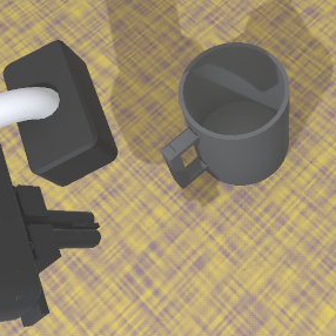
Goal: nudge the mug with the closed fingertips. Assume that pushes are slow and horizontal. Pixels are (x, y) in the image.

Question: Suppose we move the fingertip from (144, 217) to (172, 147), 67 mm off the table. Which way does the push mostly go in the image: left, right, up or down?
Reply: up

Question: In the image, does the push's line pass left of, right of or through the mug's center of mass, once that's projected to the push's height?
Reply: Left of it

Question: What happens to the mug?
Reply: It slides, and turns clockwise by about 10° (seen from above).
